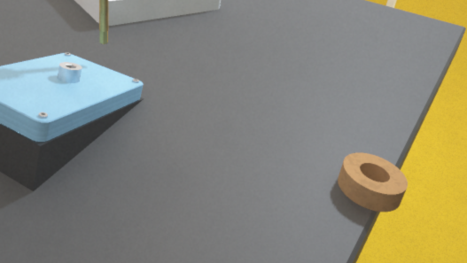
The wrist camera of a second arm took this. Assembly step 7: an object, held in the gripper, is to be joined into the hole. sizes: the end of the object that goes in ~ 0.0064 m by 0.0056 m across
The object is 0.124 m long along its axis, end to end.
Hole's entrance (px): (70, 65)
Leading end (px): (103, 42)
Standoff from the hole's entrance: 8.8 mm
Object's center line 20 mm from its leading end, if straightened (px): (109, 15)
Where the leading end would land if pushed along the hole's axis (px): (101, 54)
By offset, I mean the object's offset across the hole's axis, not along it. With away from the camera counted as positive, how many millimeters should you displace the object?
-37.3 mm
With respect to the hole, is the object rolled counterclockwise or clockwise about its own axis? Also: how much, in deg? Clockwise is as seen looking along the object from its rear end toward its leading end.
Can't tell exactly from this view: probably between 31.0° clockwise and 21.0° counterclockwise. I'd look again from closer, or from another side.
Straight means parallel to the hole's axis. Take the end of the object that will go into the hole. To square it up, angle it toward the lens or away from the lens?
Toward the lens
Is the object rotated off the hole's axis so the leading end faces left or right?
Right
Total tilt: 16.7°
